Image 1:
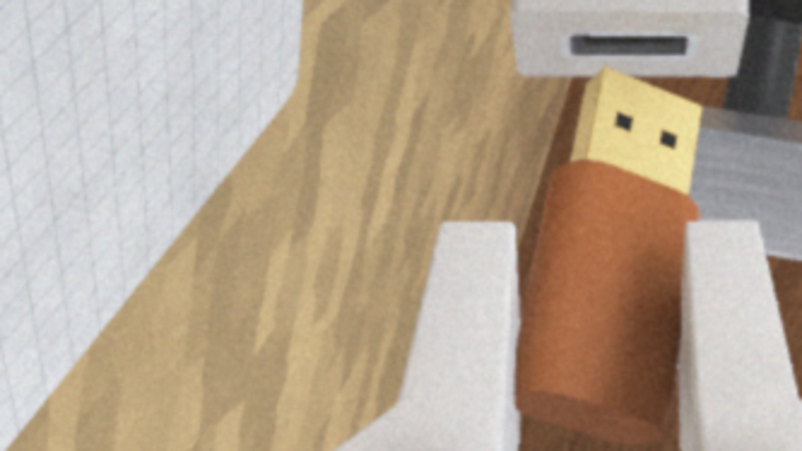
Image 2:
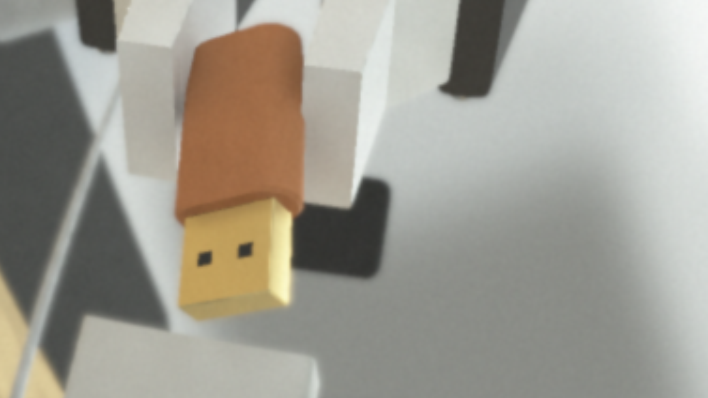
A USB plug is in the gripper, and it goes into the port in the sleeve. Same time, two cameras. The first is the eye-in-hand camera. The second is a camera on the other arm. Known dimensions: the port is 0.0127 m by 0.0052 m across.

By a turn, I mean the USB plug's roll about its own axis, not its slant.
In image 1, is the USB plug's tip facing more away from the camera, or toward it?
Away
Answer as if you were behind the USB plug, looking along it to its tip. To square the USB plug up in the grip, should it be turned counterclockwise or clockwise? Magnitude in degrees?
Counterclockwise, 26°
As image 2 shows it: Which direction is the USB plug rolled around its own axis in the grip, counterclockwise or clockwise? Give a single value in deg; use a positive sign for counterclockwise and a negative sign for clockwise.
26
